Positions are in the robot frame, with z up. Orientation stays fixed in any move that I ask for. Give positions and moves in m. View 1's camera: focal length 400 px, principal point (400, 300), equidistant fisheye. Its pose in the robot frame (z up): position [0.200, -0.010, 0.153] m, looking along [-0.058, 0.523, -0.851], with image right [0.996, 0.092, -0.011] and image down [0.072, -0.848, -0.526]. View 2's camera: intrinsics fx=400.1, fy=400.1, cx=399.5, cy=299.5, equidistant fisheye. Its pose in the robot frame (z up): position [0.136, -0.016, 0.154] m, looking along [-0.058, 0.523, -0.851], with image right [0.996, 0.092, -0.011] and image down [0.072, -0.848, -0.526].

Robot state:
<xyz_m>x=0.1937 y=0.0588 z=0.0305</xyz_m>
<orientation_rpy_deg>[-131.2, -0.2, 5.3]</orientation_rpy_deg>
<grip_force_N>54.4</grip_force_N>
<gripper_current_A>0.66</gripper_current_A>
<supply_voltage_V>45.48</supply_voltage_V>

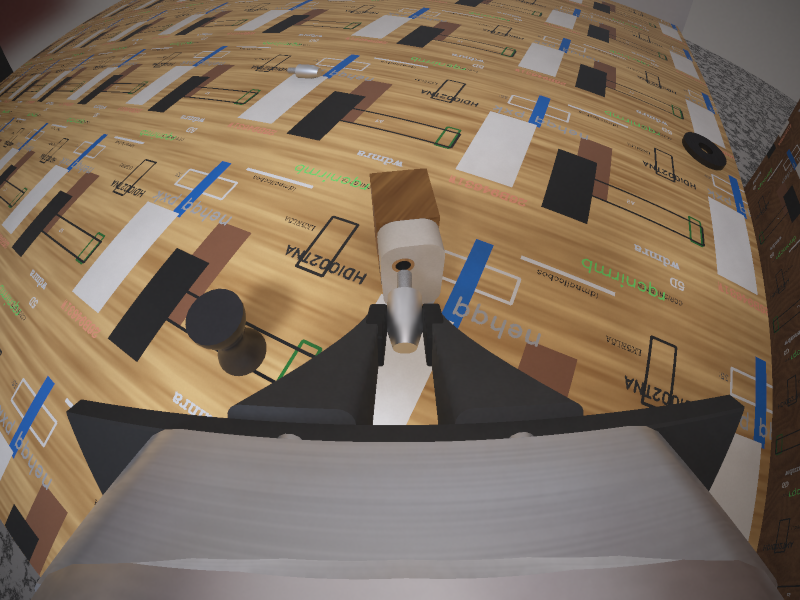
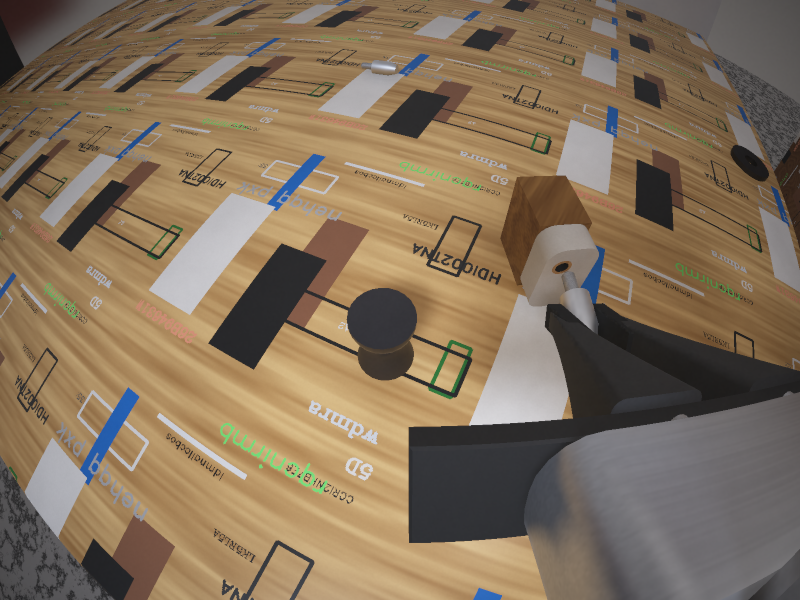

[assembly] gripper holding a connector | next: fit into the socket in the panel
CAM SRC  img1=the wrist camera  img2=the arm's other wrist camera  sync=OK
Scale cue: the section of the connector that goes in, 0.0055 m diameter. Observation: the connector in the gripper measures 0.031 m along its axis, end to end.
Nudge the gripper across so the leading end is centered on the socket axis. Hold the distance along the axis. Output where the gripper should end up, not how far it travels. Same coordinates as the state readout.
x=0.1940 y=0.0589 z=0.0280
